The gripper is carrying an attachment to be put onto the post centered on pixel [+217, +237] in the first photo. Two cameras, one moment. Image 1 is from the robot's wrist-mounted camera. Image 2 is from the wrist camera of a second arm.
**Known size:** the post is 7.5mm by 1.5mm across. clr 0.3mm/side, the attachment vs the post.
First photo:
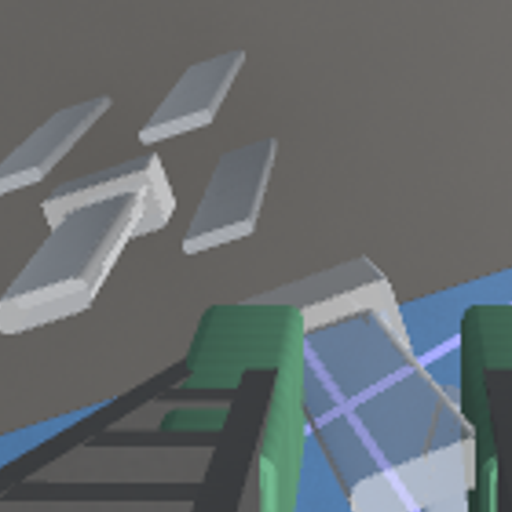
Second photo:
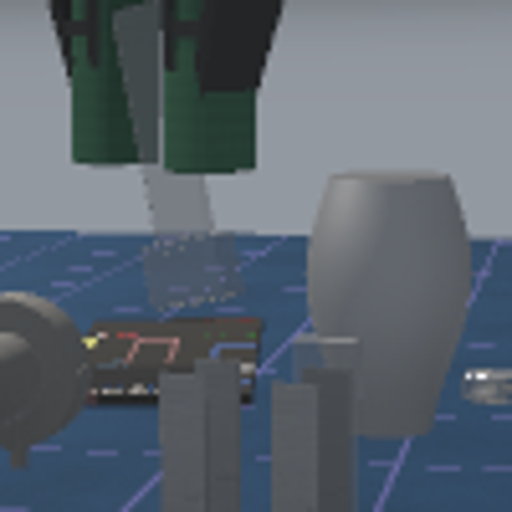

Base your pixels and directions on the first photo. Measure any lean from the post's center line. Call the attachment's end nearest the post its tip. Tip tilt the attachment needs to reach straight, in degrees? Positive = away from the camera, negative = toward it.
-6°
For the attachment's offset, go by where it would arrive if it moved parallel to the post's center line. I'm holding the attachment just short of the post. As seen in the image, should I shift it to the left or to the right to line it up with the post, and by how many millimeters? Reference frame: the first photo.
To the left, 11.0 mm
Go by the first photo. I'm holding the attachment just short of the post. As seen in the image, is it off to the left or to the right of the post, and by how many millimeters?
To the right, 11.0 mm
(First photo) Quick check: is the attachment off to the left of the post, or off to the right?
It's off to the right.
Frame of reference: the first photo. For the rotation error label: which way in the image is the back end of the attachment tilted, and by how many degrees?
Right, 10°
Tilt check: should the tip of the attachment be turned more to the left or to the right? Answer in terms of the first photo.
right
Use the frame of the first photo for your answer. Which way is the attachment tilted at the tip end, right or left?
Left
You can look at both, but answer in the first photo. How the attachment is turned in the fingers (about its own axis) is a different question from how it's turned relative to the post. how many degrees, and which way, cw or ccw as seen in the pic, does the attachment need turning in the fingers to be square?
18° cw
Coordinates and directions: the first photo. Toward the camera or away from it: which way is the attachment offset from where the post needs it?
Away
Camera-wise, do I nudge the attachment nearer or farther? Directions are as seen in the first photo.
nearer
